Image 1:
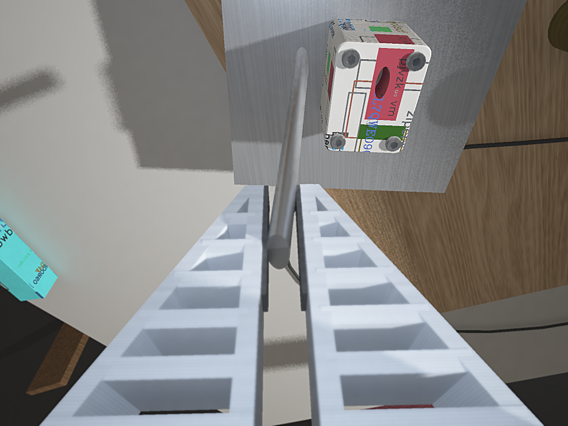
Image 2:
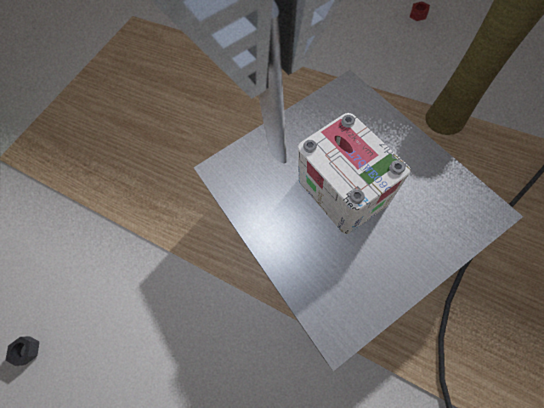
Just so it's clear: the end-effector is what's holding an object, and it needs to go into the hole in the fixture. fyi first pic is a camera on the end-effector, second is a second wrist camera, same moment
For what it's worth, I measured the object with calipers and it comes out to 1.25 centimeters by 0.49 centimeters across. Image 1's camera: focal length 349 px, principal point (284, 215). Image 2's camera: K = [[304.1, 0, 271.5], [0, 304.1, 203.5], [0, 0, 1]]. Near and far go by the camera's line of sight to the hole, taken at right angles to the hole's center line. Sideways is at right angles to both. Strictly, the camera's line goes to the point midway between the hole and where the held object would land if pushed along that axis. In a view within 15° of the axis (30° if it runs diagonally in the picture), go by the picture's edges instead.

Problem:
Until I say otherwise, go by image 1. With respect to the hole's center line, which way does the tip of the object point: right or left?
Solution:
right
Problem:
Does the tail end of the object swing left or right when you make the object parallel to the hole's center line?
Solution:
right
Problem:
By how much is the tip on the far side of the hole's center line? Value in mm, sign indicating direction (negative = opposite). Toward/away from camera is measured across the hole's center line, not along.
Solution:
-22.4
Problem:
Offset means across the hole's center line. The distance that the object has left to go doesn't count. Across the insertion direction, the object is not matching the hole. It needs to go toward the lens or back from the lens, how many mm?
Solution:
Back from the lens, 22.4 mm.
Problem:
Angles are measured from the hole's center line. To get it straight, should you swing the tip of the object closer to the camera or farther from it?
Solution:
farther
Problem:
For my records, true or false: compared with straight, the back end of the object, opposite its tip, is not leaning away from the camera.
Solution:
False
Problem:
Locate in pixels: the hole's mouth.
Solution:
(382, 83)
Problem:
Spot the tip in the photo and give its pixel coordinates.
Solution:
(301, 65)
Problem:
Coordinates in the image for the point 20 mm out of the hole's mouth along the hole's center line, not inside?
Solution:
(393, 104)
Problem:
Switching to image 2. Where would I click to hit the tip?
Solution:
(277, 153)
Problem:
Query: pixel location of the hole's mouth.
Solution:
(343, 144)
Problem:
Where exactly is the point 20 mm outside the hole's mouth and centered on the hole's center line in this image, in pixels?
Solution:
(348, 117)
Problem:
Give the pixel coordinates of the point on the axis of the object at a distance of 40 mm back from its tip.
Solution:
(271, 104)
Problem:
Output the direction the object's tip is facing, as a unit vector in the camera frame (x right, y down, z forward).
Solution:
[0.07, 0.24, 0.97]
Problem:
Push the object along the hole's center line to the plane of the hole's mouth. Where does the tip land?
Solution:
(279, 166)
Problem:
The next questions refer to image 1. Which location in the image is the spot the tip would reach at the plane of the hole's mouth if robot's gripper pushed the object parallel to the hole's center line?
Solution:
(301, 54)
